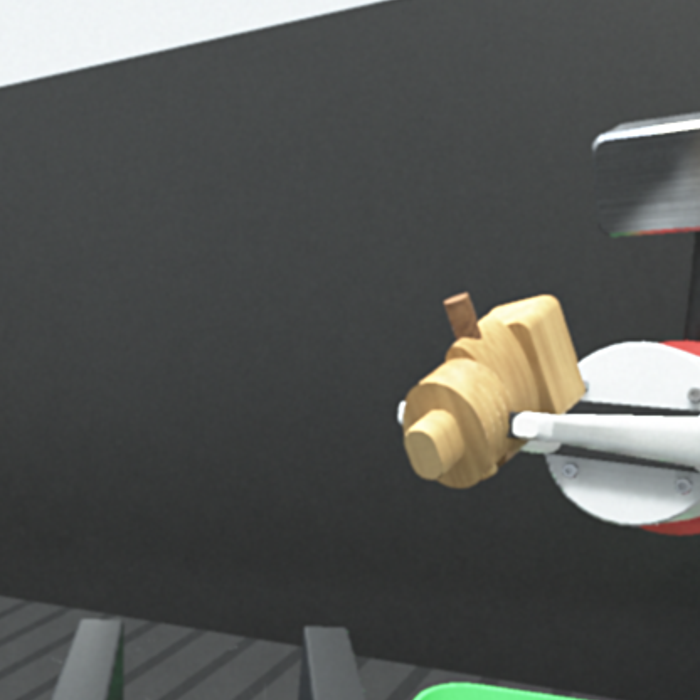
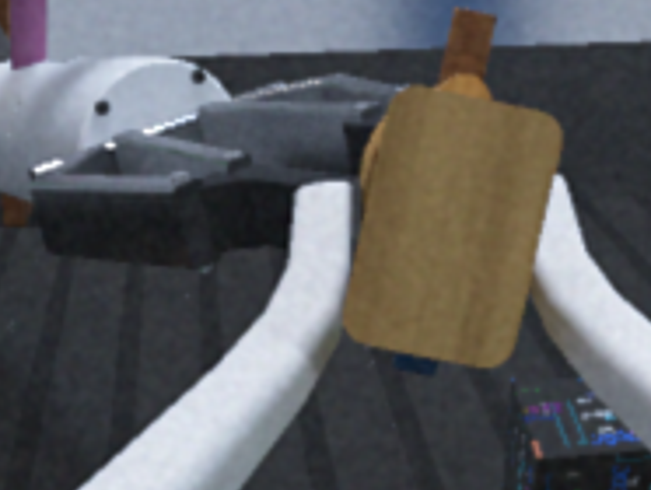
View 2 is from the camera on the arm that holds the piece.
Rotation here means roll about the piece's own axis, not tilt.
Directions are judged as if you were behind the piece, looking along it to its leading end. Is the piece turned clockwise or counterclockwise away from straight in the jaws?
clockwise
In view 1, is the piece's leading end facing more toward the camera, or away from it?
toward
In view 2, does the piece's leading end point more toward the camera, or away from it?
away
